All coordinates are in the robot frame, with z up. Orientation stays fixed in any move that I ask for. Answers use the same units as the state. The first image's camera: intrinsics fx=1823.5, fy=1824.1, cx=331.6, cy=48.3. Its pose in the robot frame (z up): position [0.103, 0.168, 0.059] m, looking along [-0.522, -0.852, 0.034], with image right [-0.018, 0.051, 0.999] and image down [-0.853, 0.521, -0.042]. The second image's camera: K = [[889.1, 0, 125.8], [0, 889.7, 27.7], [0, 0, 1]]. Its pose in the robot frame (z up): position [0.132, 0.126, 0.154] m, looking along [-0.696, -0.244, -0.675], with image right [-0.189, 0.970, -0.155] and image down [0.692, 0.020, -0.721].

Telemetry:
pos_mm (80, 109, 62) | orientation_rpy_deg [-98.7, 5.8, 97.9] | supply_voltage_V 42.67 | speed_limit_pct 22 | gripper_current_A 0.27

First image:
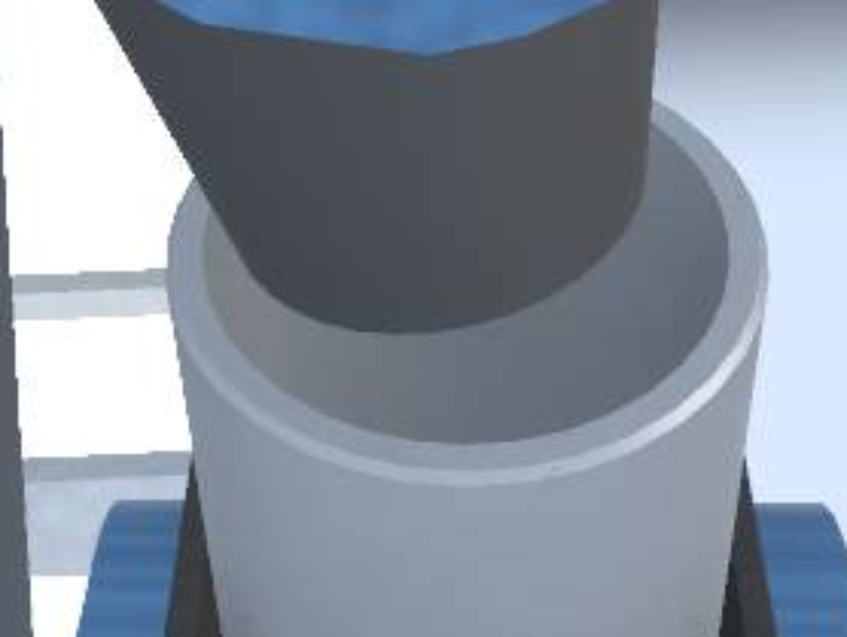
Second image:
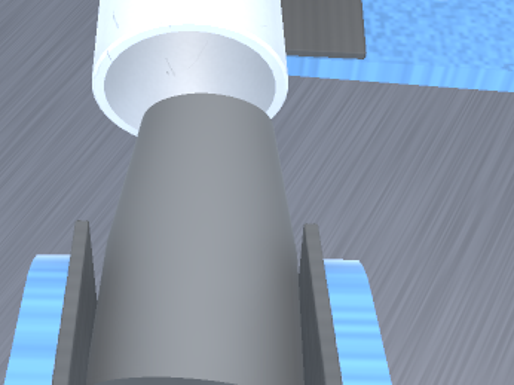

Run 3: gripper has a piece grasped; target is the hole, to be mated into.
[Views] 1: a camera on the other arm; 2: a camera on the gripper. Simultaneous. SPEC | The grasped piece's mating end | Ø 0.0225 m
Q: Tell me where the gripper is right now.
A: (80, 109, 62)
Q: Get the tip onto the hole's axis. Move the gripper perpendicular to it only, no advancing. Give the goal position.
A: (80, 107, 63)
